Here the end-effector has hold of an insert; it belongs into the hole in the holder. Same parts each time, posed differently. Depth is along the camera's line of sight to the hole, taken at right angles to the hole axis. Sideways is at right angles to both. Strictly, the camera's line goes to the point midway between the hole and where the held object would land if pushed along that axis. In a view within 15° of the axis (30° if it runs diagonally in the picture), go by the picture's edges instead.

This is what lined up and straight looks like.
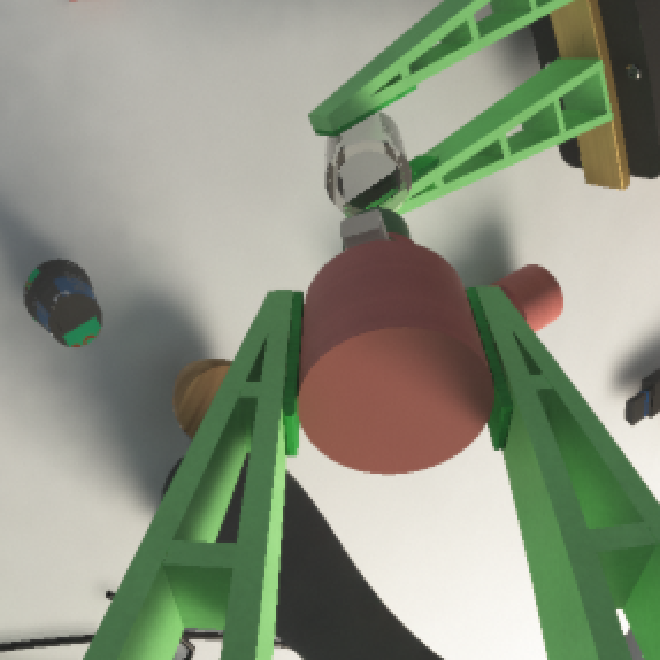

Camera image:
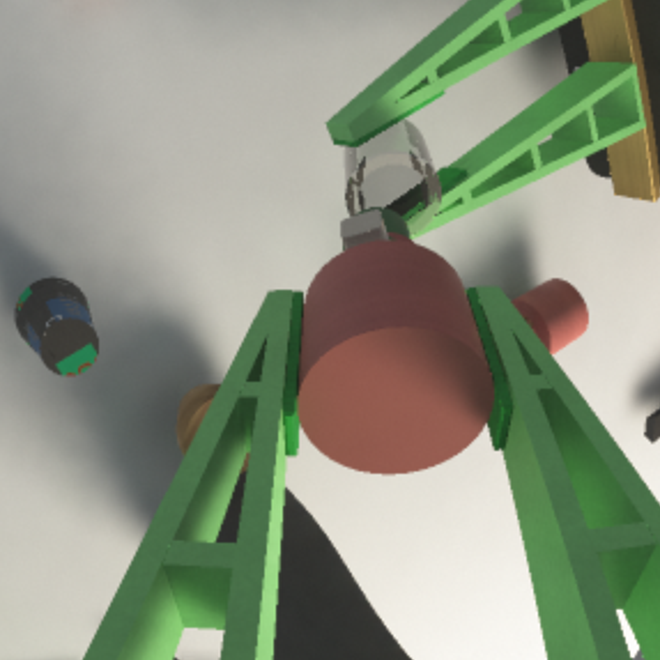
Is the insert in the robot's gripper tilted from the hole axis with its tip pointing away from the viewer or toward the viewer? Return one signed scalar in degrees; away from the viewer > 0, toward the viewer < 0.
0

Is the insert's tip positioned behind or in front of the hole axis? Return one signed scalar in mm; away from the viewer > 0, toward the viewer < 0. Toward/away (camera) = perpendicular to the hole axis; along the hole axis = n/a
2.2

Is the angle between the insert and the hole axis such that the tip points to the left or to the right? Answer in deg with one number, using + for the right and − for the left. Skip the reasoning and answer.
0

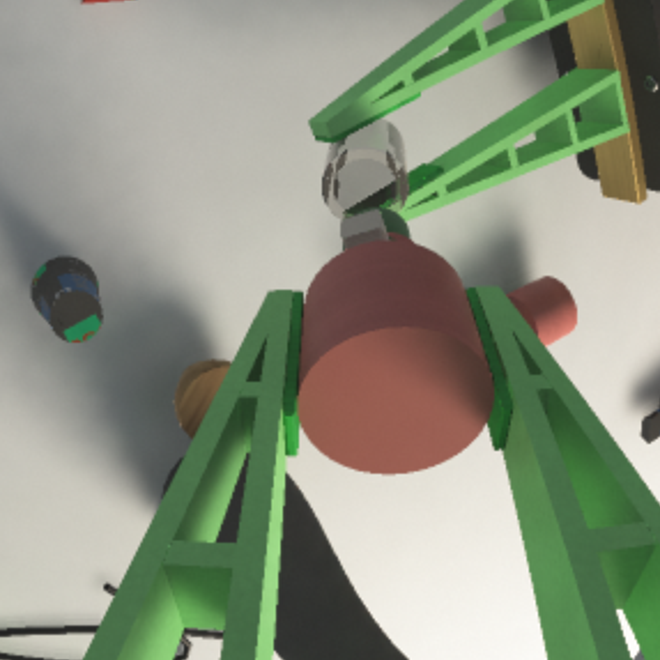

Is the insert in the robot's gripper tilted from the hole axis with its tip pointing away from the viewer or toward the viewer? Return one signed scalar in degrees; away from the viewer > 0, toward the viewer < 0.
0

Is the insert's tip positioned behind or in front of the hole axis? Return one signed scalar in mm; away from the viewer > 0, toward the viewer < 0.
-1.2

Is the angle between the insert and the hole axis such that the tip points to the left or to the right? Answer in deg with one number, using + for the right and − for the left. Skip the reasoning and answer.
-4

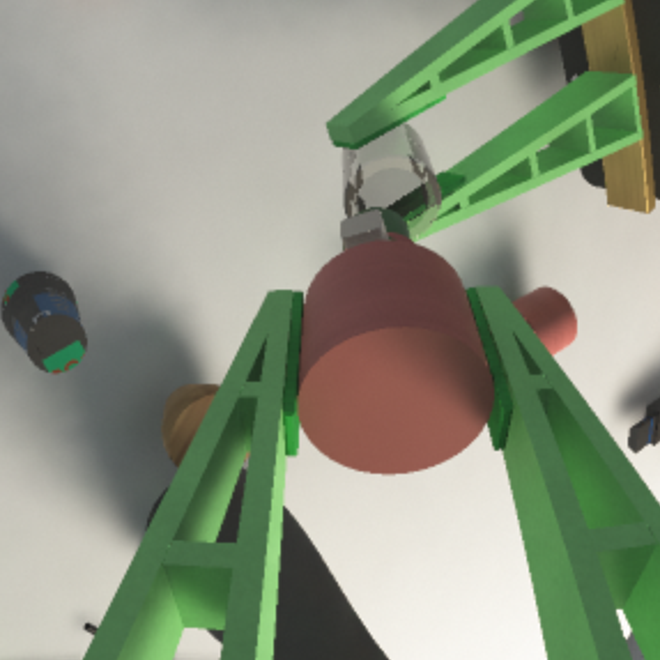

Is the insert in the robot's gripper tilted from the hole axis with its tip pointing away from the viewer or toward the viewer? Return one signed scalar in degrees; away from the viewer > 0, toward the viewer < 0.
0

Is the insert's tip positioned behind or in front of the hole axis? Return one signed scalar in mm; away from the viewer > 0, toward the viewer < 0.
2.2

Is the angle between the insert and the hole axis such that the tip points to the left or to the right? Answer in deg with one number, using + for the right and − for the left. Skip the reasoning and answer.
0

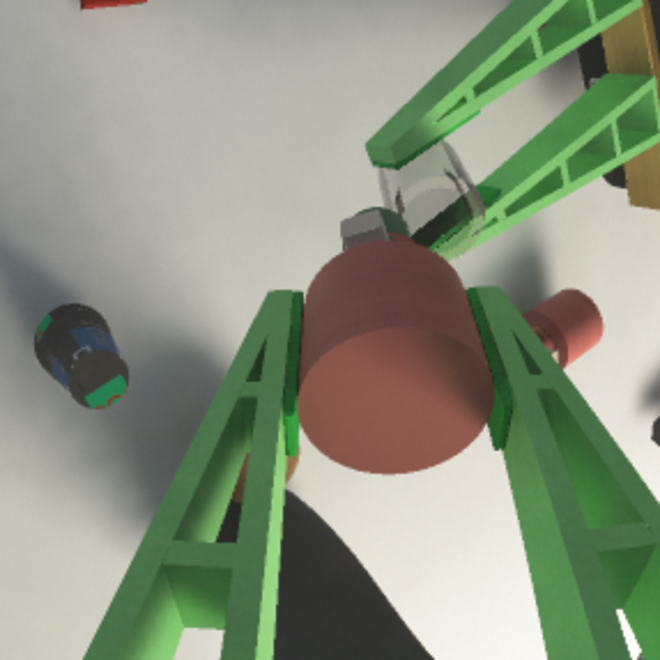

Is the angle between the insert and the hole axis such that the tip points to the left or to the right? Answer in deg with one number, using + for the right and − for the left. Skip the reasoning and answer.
1

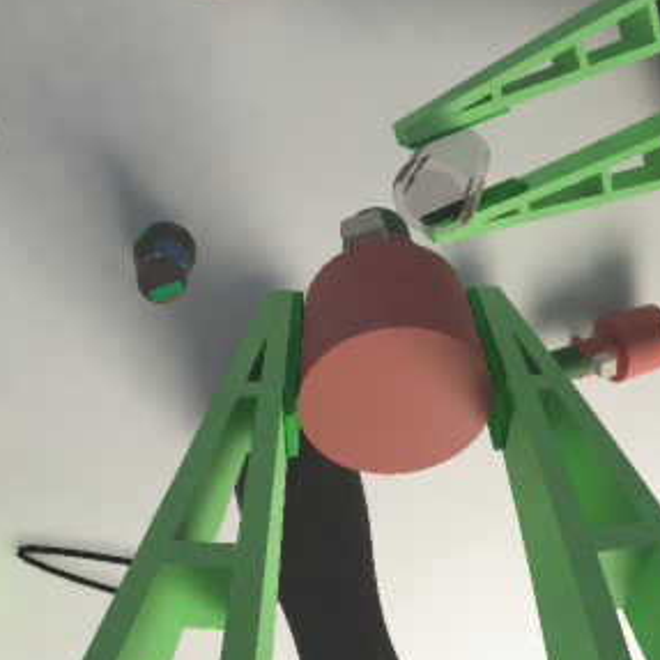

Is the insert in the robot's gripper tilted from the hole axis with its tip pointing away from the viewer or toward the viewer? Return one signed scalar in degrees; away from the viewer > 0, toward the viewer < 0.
10

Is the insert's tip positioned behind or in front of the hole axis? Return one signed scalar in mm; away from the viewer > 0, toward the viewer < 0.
-2.5

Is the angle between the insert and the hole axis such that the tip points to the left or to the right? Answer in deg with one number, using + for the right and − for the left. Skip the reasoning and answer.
-18

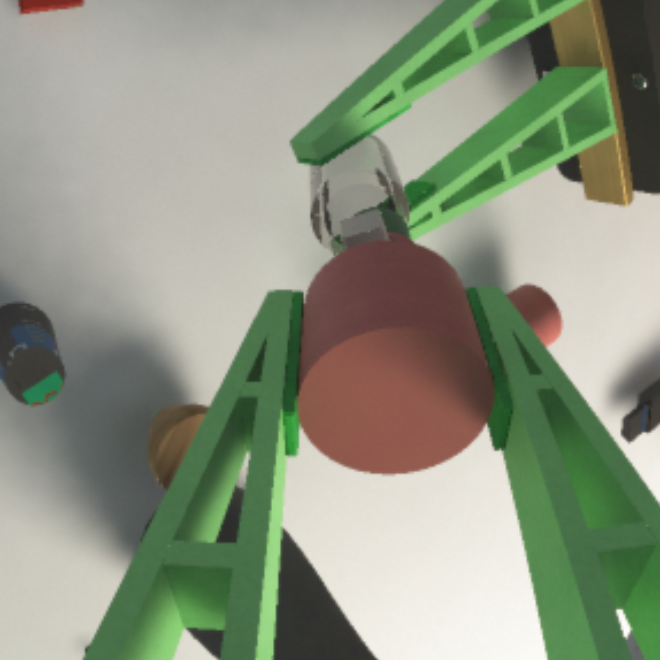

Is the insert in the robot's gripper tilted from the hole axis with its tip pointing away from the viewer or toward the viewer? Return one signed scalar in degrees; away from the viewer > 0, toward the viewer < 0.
1

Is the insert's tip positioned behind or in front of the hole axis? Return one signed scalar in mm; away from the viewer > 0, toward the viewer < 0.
1.2

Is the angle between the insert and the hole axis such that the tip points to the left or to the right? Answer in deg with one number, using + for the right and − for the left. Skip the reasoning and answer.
2

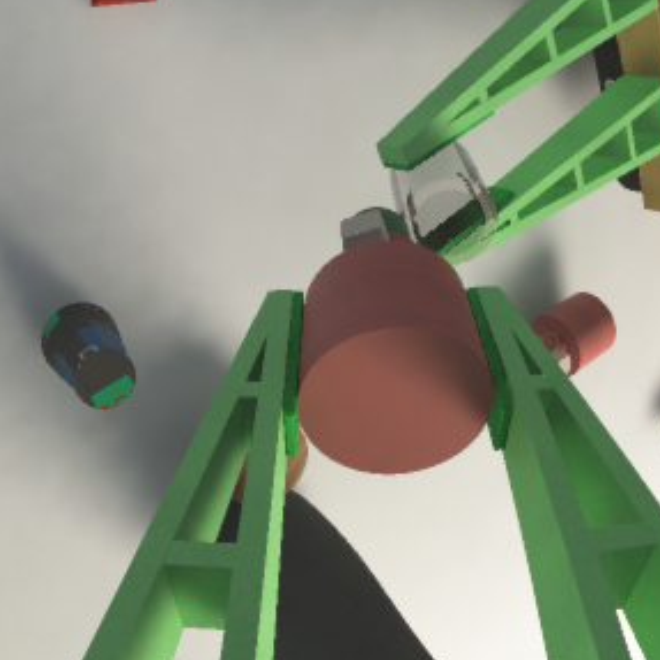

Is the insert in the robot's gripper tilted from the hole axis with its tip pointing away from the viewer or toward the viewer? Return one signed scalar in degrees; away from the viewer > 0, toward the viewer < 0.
0

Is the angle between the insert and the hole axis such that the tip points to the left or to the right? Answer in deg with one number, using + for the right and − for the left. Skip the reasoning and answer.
0
